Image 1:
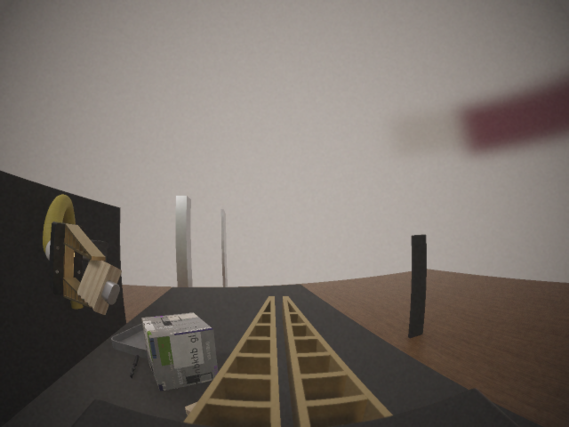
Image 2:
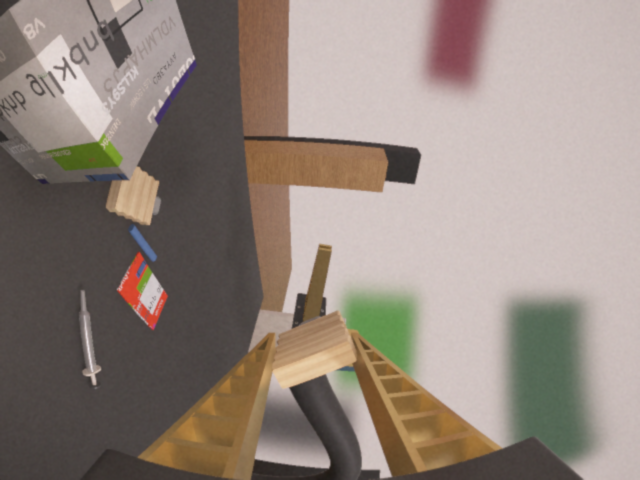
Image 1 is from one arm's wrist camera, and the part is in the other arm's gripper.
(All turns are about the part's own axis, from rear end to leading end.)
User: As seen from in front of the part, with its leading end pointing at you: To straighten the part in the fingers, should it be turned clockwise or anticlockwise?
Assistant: Anticlockwise
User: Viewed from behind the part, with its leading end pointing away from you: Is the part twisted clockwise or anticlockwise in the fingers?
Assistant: Anticlockwise
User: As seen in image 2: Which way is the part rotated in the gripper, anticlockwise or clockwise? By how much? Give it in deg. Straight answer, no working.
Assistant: Anticlockwise, 24°
